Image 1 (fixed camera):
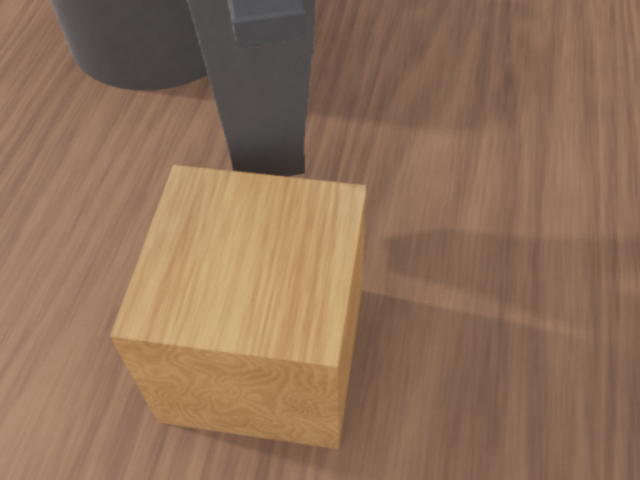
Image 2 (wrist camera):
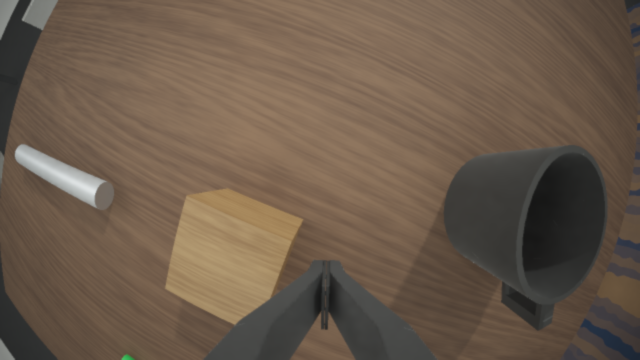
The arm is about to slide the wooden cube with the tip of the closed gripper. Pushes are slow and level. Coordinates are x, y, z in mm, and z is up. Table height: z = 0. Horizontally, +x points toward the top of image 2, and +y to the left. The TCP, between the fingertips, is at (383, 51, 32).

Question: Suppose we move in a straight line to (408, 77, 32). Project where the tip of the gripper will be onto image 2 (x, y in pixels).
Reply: (275, 234)

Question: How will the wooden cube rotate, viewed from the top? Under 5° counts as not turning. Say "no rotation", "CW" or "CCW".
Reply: CCW

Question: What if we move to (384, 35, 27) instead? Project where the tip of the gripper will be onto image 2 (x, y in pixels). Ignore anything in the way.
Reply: (353, 273)

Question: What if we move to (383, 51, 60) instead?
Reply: (325, 302)
